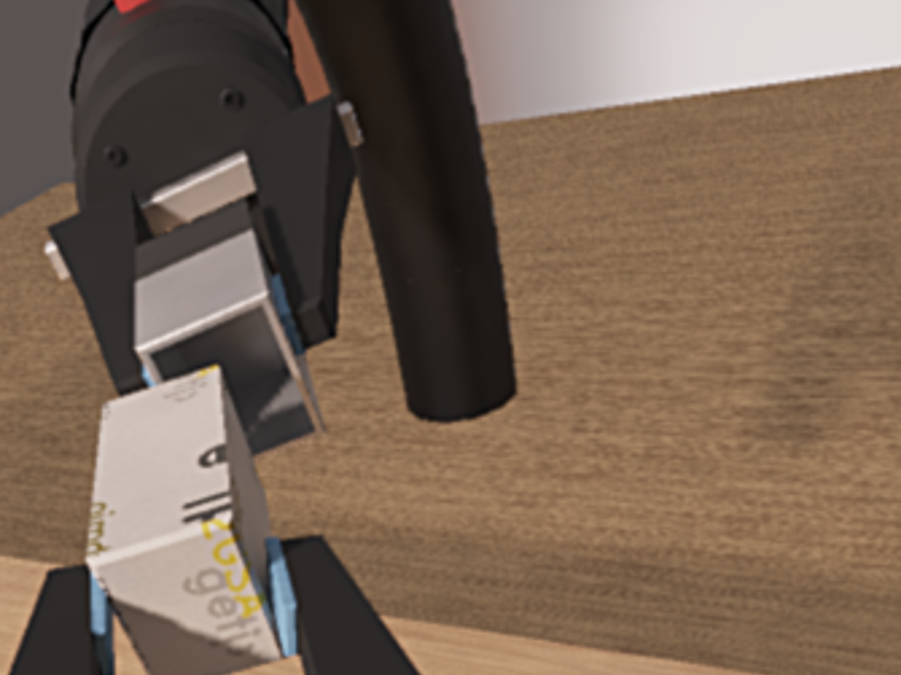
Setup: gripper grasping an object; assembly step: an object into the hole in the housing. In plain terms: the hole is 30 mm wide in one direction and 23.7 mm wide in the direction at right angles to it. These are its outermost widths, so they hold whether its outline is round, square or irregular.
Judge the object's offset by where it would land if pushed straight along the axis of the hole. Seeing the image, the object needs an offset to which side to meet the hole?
The right
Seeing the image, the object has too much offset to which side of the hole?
The left
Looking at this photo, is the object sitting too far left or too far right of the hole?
It's sitting too far left.
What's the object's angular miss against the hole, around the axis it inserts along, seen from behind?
4 degrees clockwise
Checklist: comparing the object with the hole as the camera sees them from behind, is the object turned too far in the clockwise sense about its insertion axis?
Yes
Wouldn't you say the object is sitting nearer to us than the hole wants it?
No
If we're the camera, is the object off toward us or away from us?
away from us
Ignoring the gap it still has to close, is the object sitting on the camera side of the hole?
No
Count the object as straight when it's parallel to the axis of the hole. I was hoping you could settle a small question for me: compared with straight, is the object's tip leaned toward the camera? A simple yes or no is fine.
No
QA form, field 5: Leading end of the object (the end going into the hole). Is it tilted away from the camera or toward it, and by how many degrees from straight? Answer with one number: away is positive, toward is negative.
3°
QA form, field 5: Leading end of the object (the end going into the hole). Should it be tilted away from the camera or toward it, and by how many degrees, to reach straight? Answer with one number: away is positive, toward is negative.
-3°
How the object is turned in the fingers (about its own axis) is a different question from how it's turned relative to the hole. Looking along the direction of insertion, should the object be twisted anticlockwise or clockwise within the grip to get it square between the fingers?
clockwise
